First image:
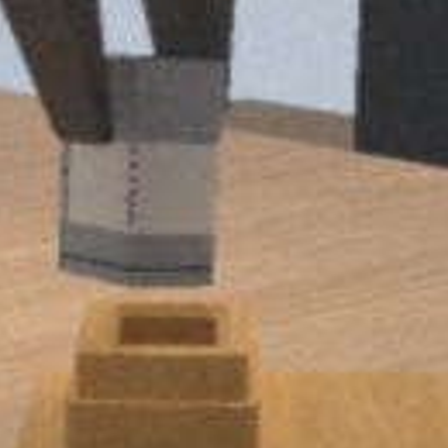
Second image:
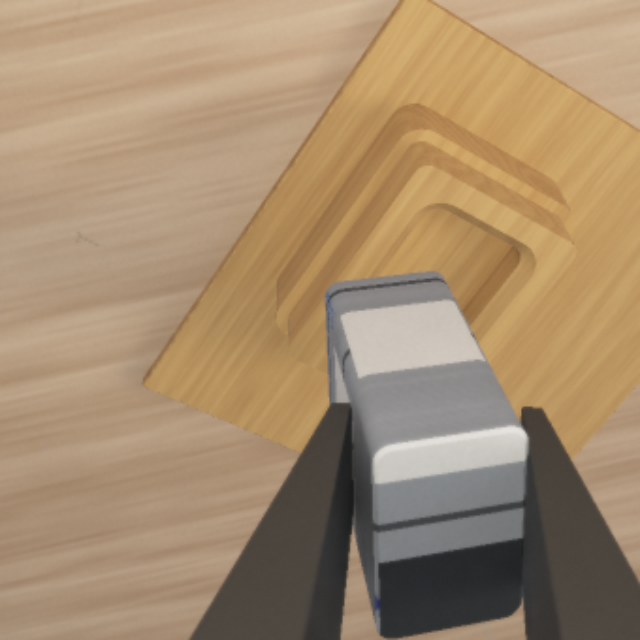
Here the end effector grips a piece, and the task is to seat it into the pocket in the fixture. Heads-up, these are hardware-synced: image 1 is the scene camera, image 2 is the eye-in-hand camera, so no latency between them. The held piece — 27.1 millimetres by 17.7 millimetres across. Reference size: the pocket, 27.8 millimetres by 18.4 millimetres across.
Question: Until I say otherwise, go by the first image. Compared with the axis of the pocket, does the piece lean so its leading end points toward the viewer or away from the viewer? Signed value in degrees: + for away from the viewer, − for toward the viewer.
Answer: -7
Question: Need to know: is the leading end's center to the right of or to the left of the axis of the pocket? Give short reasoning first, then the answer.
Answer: Leading end at (134, 278), pocket at (166, 324)
Gap along the axis ≈ 9.9 mm
Pushed straight in, it lands at (134, 333)
Its miss has a component of 32.4 px to the left
Scale that way ≈ 5.58 px/mm
Offset = 32.4 / 5.58 = 5.8 mm
=> left
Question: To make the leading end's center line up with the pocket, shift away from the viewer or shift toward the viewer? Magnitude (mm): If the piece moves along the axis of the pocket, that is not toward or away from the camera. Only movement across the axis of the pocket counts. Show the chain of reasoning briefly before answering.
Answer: The first image: leading end at (134, 278), pocket at (166, 324)
The second image: leading end at (386, 356), pocket at (432, 301)
Let g be the gap along the axis, d the offset away from the first image's camera, and s the offset to the right in the first image
s ≈ -5.8 mm
In the first image it looks 8.1 mm out along the axis: 0.97 g + 0.25 d = 8.1
In the second image it looks 6.2 mm out along the axis: 0.58 g - 0.59 d + 0.55 s = 6.2
Solving: g = 9.9 mm, d = -6.1 mm
=> away, 6.1 mm
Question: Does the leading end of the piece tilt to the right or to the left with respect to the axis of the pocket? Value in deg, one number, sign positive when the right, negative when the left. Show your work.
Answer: Leading end at (134, 278)
30 mm back along its center line: (141, 102)
If it were straight, that would be at (133, 103)
The difference has a component of 7.9 px to the right
At about 5.86 px/mm, that's 7.9 / 5.86 = 1.3 mm
Its back end leans asin(1.3 / 30) = 2° that way, so its leading end points to the left
=> -2
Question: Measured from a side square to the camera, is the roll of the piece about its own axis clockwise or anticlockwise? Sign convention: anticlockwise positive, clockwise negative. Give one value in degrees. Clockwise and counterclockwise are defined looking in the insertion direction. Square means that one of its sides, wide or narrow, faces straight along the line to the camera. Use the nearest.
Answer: +31
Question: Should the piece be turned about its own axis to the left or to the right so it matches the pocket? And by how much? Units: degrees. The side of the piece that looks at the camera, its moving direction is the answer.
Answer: left, 34°
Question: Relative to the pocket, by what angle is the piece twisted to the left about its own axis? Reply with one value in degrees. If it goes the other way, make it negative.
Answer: -34
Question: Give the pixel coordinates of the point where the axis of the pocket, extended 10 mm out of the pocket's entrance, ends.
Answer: (166, 270)
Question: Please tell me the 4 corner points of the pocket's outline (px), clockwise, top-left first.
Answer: (120, 305), (218, 306), (216, 346), (110, 344)
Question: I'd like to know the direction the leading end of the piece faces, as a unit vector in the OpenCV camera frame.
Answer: [-0.05, 0.96, 0.27]
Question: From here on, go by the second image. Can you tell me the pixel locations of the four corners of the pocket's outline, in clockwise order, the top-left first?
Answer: (434, 208), (530, 260), (430, 386), (335, 341)
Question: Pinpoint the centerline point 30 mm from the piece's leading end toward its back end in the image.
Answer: (435, 492)
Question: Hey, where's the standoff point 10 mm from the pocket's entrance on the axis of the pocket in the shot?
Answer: (441, 340)
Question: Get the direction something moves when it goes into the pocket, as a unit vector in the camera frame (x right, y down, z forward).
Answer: [-0.12, -0.40, 0.91]
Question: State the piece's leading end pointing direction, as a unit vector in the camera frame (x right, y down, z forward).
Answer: [-0.22, -0.32, 0.92]
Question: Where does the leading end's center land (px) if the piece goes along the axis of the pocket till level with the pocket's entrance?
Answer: (380, 316)
